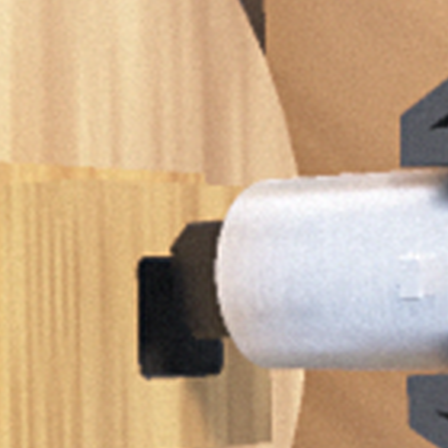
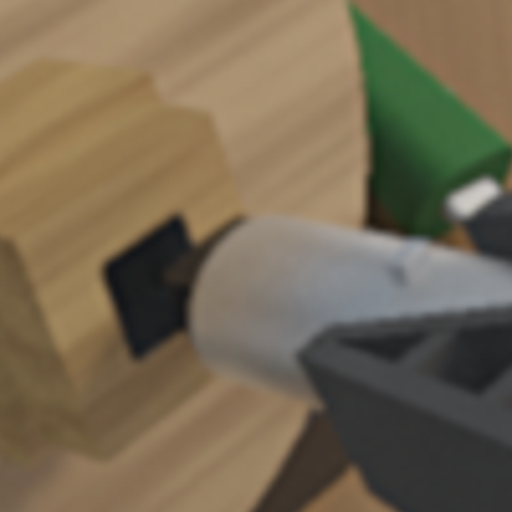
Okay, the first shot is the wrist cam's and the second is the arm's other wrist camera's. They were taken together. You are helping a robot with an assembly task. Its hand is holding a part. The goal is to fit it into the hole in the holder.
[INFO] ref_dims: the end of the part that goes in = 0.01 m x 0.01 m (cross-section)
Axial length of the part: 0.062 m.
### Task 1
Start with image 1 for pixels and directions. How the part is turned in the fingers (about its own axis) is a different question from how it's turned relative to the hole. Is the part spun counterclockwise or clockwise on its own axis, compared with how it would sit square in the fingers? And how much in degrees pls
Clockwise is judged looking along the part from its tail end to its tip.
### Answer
counterclockwise, 3 degrees
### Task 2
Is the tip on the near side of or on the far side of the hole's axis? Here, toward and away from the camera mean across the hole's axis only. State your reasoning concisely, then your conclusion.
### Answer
Image 1: tip at [197, 277], hole at [181, 317]
Image 2: tip at [195, 281], hole at [158, 287]
Let g be the gap along the axis, d the offset away from image 1's camera, and s the offset downward in image 1
s ≈ -3.5 mm
In image 1 it looks 1.5 mm out along the axis: 0.72 g + 0.7 d + 0.01 s = 1.5
In image 2 it looks -1.3 mm across the axis (down is positive): 0.74 d + 0.68 s = -1.3
Solving: g = 0.7 mm, d = 1.5 mm
Final answer: far side
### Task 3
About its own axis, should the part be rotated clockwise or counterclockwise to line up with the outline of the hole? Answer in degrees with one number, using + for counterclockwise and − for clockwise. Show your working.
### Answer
Across its tip, its midline runs from [195, 241] to [199, 313]
Matched to the hole, that would run from [196, 240] to [197, 313]
So it's rolled about 4° counterclockwise
Final answer: -4
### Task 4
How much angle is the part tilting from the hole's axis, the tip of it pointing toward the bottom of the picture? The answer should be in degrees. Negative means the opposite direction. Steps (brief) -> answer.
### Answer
Tip at [197, 277]
20 mm back along its center line: [373, 272]
If it were straight, that would be at [373, 270]
The difference has a component of 1.4 px toward the bottom of the picture
At about 12.14 px/mm, that's 1.4 / 12.14 = 0.1 mm
Its tail end leans asin(0.1 / 20) = 0° that way
Final answer: 0
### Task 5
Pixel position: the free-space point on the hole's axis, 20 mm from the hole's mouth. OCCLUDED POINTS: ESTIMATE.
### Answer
[356, 313]
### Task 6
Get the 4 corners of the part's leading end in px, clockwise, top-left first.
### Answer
[169, 243], [219, 238], [224, 310], [174, 316]
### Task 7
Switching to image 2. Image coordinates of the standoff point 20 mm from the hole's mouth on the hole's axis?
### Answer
[308, 325]
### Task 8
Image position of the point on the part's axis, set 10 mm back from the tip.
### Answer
[268, 300]
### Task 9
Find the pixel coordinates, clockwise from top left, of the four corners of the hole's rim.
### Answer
[98, 267], [180, 210], [214, 305], [135, 363]
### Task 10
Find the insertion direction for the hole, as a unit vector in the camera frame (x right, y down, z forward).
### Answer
[-0.67, -0.18, 0.72]
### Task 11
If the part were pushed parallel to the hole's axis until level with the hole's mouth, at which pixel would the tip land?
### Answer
[189, 280]
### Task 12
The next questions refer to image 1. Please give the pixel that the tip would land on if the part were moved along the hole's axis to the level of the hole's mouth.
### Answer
[191, 277]
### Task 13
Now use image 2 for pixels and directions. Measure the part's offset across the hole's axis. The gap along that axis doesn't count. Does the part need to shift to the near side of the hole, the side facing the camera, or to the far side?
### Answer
near
